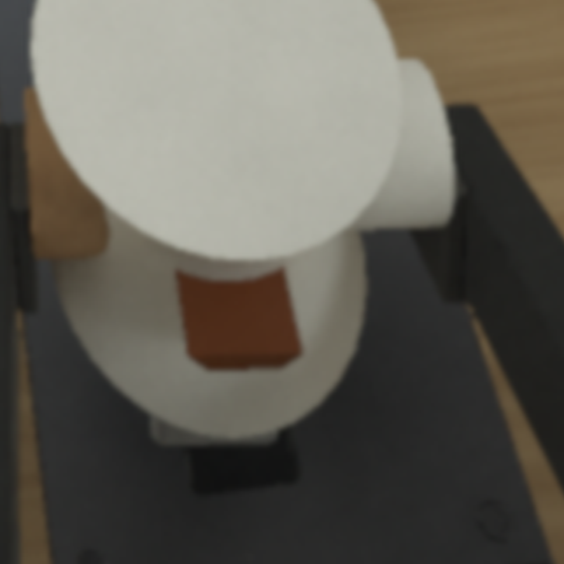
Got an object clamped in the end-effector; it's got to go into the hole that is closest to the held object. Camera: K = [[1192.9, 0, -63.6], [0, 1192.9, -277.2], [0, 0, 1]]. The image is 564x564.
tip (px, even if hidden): (196, 322)
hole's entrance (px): (220, 361)
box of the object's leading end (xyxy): [130, 218, 273, 444]
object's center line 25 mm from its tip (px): (201, 213)
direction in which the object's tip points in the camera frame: [0.10, 0.81, 0.57]
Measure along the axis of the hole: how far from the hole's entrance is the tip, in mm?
Hard to tell from nearly end-on: roughly 10 to 31 mm. A look from the side would help.
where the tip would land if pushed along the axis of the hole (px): (202, 352)
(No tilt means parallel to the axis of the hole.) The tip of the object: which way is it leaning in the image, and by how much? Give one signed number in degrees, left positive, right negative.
6°
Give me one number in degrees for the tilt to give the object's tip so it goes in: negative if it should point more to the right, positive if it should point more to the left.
-6°
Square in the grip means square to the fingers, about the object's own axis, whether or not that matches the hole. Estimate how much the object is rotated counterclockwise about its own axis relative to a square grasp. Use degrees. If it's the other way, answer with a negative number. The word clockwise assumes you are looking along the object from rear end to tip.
0
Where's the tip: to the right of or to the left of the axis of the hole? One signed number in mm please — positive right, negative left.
-2.3
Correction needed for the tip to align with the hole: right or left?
right
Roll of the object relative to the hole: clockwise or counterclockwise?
clockwise
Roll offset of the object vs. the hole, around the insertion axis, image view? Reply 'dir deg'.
cw 4
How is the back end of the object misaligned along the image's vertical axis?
Tilted up
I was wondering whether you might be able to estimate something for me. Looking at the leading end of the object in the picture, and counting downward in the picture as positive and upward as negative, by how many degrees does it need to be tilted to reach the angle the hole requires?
-17°
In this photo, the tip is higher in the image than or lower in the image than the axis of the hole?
higher
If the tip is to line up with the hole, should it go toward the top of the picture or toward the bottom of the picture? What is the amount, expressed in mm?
down, 1.3 mm
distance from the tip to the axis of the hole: 2.6 mm
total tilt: 18 degrees
